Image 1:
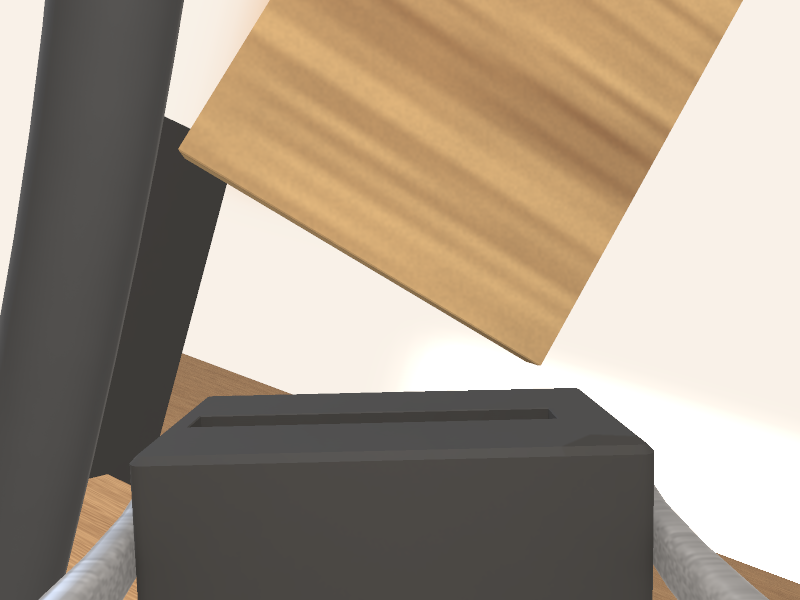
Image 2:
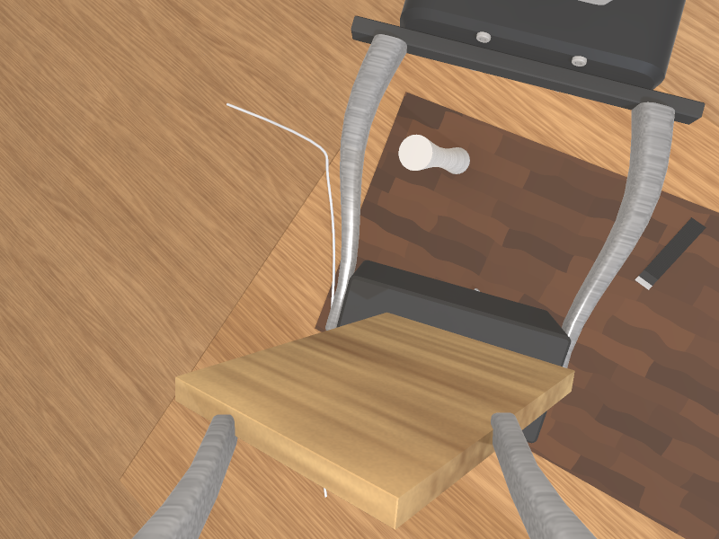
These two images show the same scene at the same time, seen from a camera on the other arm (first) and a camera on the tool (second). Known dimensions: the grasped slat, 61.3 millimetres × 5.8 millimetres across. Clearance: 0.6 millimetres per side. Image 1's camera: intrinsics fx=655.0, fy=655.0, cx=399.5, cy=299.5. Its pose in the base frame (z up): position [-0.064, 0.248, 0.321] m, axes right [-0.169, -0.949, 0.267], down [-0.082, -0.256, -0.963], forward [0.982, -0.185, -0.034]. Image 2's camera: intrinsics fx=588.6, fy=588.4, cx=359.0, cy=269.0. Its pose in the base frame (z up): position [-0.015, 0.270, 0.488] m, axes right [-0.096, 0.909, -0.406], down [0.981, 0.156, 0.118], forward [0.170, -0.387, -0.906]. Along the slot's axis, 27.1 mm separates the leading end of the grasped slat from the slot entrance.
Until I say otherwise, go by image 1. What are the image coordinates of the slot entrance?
(374, 417)

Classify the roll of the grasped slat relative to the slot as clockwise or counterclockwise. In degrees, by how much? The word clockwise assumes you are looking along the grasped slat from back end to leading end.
9° counterclockwise

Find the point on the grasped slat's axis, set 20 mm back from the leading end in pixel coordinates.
(432, 151)

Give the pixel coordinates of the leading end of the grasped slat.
(366, 264)

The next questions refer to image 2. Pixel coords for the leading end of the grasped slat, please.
(469, 347)

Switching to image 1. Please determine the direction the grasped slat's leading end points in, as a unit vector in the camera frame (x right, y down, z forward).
[-0.50, 0.86, -0.07]

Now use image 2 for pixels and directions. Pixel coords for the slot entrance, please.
(452, 363)

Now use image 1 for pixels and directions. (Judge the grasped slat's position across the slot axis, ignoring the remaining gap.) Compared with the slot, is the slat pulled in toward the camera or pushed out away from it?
Pulled in

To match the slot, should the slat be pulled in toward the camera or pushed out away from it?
Pushed out

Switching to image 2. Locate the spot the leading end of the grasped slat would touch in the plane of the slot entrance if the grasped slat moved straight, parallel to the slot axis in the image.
(464, 324)

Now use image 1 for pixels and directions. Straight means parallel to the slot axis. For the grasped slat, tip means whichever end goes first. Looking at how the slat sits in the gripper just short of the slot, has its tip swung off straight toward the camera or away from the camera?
Its tip has swung 8° toward the camera.

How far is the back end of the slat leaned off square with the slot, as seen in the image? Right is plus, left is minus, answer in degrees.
32°

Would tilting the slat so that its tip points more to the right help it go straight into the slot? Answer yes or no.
yes

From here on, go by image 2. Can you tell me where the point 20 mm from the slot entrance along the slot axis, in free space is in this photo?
(455, 383)

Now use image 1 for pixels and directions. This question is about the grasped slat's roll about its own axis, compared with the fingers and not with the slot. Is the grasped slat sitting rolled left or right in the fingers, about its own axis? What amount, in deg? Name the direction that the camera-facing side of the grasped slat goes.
7° left

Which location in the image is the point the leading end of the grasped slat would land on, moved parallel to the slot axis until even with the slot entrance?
(370, 441)

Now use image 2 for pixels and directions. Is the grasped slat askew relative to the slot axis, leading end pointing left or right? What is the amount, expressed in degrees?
32° right

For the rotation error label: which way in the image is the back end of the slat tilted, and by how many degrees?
Left, 32°
